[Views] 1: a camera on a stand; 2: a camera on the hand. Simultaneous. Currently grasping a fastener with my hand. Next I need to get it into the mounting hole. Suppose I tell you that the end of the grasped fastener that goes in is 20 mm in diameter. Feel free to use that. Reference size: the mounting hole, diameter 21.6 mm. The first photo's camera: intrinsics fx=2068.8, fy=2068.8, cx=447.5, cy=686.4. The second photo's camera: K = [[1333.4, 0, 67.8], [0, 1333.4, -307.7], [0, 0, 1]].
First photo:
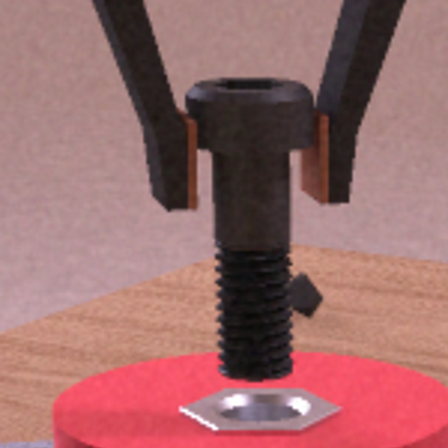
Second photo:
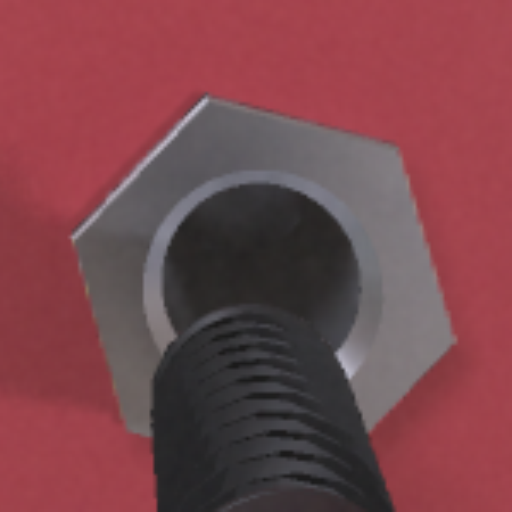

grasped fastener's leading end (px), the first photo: (256, 372)
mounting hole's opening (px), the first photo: (260, 407)
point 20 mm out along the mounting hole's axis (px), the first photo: (258, 332)
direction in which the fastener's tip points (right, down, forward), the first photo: [-0.01, 0.91, 0.41]
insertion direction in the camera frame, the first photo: [-0.01, 0.91, 0.41]
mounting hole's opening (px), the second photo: (262, 291)
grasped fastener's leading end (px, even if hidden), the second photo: (251, 401)
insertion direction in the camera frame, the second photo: [0.05, 0.05, 1.00]
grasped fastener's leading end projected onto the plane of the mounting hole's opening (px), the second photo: (241, 350)
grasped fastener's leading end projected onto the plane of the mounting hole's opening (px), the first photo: (257, 414)
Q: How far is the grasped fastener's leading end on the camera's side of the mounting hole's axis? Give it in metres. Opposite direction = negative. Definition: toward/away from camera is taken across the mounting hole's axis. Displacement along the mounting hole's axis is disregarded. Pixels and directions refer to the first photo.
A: 0.0065
